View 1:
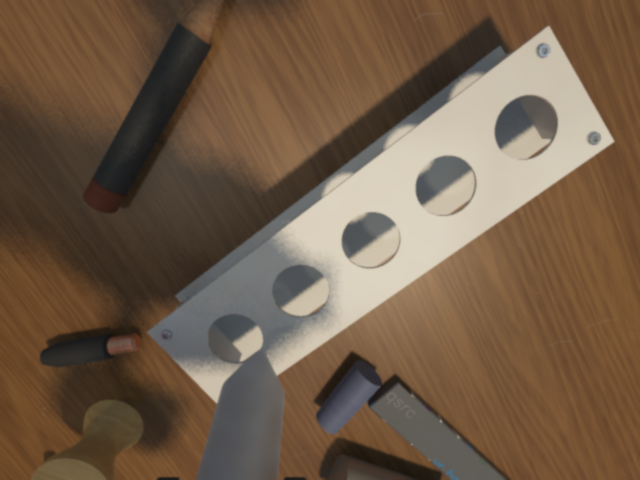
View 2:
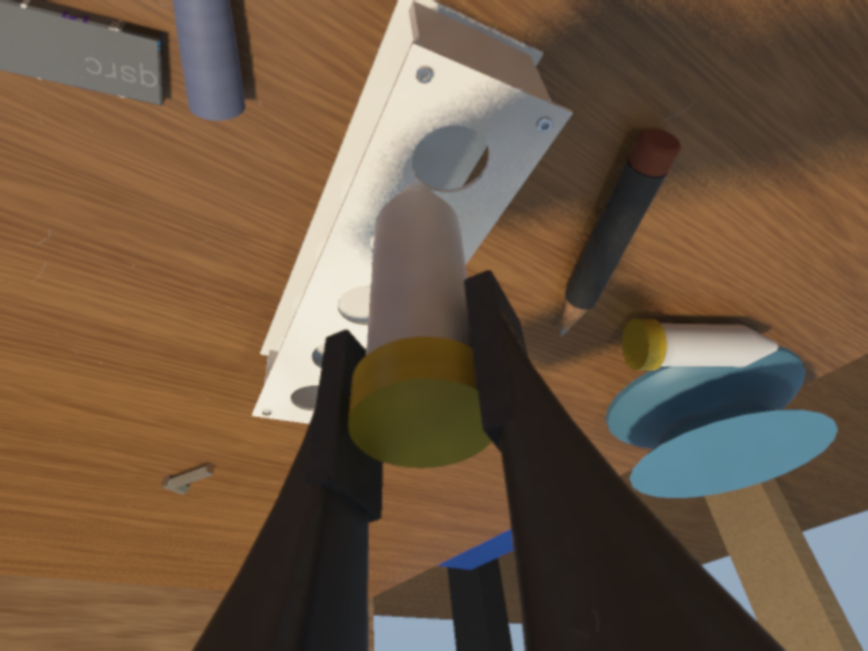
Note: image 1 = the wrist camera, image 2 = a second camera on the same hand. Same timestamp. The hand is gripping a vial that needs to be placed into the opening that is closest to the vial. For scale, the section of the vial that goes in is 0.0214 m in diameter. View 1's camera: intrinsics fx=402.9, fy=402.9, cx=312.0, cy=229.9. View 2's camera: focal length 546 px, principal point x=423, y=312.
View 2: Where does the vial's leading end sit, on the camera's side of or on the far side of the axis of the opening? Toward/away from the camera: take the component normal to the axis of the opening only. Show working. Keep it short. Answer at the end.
View 2: tip at x=415, y=190, opening at x=450, y=160
View 1: tip at x=259, y=356, opening at x=235, y=339
Let g be the gap along the axis, d the offset away from view 2's camera, and s the offset to the right in view 2
s ≈ -10.9 mm
In view 2 it looks 5.7 mm out along the axis: 0.58 g + 0.82 d + 0.05 s = 5.7
In view 1 it looks 3.3 mm out along the axis: 0.52 g - 0.85 d + 0.01 s = 3.3
Solving: g = 8.8 mm, d = 1.4 mm
Final answer: Far side

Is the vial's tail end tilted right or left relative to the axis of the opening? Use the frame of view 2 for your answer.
Left

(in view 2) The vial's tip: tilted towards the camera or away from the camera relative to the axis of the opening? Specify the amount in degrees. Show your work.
If it were straight, the vial would be seen about 38° from end-on
It's seen about 30° from end-on
Its tail end leans 38 - 30 = 8° towards the camera, so its tip points away from the camera
Final answer: Away, 8°
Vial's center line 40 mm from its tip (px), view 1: x=242, y=451
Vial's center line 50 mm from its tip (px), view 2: x=420, y=315
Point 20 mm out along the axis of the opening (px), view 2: x=459, y=206
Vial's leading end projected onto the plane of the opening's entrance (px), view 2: x=413, y=171
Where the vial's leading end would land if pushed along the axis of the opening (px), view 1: x=262, y=344
